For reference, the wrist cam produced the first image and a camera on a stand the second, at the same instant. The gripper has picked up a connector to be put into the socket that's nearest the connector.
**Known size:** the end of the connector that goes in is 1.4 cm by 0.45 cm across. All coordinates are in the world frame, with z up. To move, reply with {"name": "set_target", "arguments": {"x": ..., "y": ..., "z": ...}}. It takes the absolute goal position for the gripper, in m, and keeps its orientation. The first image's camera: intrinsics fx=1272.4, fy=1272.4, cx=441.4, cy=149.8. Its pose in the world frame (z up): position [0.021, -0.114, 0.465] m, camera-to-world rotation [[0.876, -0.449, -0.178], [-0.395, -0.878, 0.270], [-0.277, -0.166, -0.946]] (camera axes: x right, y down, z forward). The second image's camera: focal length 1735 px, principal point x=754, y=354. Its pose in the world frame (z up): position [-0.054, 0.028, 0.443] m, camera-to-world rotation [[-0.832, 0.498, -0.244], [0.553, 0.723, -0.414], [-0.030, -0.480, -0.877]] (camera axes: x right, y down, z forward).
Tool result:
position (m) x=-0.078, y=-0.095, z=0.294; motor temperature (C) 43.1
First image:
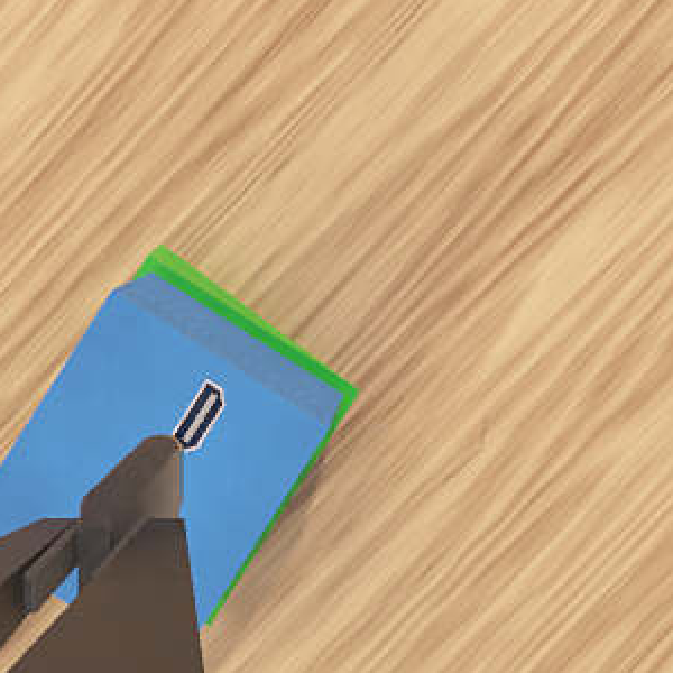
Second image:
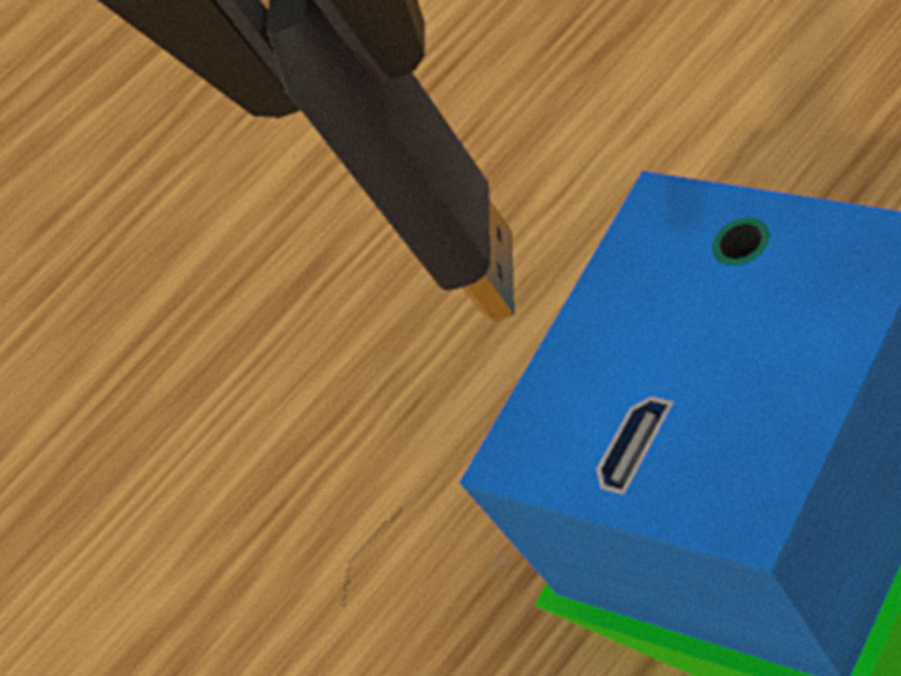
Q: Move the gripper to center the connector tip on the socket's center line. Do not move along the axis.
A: {"name": "set_target", "arguments": {"x": -0.080, "y": -0.093, "z": 0.295}}
